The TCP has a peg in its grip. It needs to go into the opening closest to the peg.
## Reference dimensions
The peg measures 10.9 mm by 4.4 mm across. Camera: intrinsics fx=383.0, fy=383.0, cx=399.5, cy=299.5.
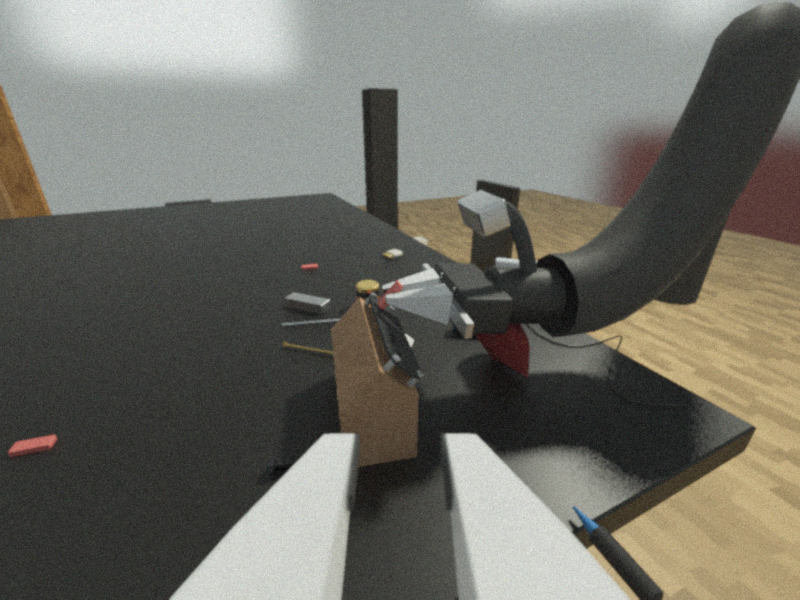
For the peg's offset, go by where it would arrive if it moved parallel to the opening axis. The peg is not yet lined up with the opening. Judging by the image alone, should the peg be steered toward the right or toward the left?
Toward the right
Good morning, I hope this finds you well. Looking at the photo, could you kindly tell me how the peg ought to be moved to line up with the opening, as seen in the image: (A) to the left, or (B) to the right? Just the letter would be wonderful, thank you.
B
